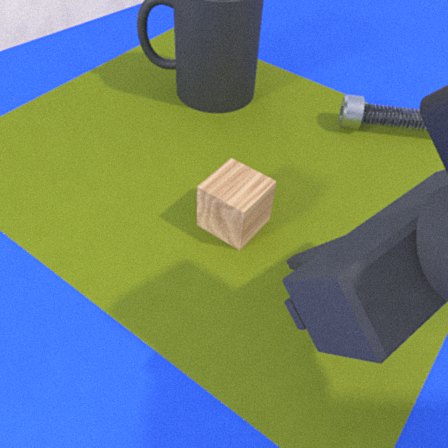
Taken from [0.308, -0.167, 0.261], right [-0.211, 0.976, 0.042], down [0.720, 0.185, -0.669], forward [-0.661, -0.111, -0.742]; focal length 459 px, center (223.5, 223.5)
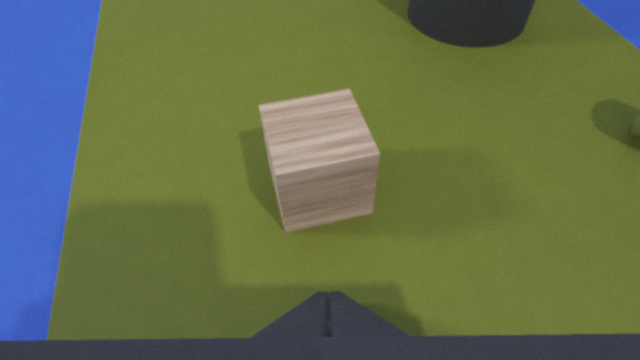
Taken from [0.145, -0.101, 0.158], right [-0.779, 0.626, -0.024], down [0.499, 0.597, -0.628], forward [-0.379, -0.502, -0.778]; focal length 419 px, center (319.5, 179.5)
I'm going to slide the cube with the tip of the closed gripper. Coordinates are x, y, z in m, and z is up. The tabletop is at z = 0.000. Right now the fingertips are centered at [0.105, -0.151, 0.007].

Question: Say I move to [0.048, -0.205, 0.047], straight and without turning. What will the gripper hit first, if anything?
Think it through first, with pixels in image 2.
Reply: Path of the gripper's tip: [329, 299] to [350, 83]
Height above the table: 0.007 m to 0.047 m
After 0.042 m, a finger hits the cube at [328, 182].
Answer: The cube

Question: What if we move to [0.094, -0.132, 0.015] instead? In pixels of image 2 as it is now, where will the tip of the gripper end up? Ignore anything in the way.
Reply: [388, 312]

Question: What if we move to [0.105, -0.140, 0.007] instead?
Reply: [347, 321]

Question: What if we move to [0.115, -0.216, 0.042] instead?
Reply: [198, 151]
